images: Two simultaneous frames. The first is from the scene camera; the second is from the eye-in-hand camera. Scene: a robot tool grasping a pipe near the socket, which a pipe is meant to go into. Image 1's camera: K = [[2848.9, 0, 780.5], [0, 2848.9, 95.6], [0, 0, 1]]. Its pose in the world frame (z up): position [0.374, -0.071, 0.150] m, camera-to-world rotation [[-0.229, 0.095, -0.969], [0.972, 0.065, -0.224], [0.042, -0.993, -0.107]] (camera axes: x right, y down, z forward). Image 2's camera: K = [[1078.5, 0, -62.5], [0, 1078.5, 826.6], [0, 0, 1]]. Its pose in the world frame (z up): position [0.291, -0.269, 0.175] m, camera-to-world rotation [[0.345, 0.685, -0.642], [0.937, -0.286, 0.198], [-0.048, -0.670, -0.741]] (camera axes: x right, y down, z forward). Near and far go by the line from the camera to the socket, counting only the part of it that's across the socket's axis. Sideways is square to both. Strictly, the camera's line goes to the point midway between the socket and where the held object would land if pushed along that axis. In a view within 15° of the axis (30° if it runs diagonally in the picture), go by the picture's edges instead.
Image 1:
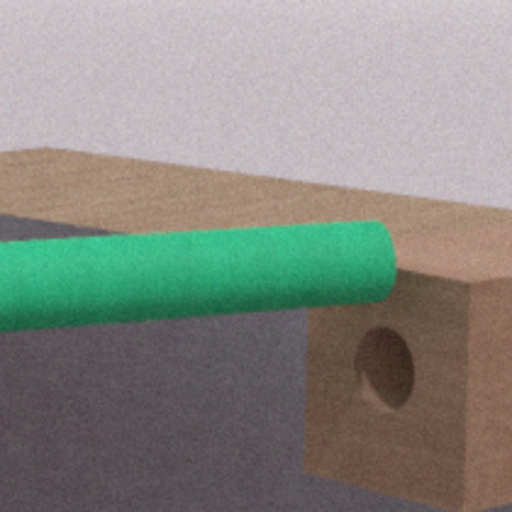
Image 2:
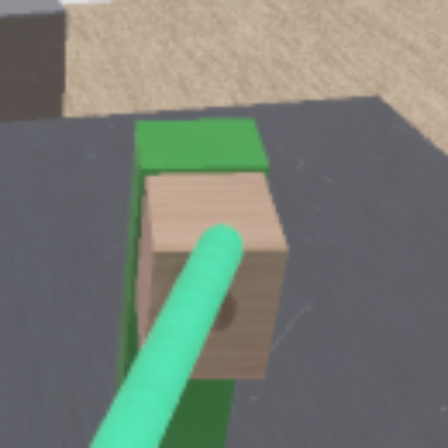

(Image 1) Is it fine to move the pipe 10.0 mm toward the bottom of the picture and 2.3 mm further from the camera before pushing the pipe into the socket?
Not yet. Swing the pipe's rear end 4 degrees toward the bottom of the picture and 14 degrees nearer to the camera, pivoting on its tip. Then make that move, and slide it straight in.
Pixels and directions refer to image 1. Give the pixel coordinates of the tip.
(376, 261)
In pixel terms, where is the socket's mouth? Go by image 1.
(384, 369)
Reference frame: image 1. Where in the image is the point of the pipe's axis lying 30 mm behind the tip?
(65, 283)
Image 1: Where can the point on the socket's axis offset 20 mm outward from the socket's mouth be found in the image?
(216, 399)
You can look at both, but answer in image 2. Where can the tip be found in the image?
(219, 250)
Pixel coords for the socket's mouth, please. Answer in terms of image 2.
(212, 311)
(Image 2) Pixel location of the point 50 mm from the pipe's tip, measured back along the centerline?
(151, 390)
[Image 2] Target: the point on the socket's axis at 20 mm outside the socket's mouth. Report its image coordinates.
(222, 365)
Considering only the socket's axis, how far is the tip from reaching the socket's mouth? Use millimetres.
1.1 mm
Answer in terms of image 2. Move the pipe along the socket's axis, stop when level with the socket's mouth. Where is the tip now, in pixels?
(218, 247)
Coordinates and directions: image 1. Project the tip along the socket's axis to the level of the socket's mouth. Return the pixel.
(385, 259)
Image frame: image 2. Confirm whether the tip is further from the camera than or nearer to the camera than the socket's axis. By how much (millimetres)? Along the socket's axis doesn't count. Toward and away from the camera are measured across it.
nearer, 9.8 mm
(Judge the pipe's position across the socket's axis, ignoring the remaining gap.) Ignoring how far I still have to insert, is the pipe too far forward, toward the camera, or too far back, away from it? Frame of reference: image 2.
It's too far forward.
